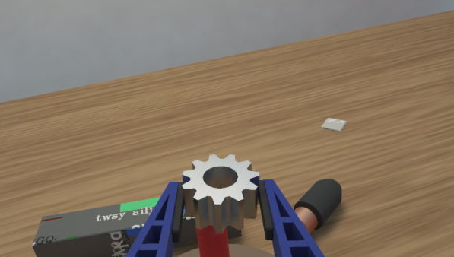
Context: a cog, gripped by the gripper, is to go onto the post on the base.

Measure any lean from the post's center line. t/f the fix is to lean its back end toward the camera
false
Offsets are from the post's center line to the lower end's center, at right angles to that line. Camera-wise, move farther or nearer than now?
Farther
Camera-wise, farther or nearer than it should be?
Nearer
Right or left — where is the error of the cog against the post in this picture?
Right
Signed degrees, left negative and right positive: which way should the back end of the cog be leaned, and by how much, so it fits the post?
-2°
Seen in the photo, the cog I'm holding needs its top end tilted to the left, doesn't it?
Yes
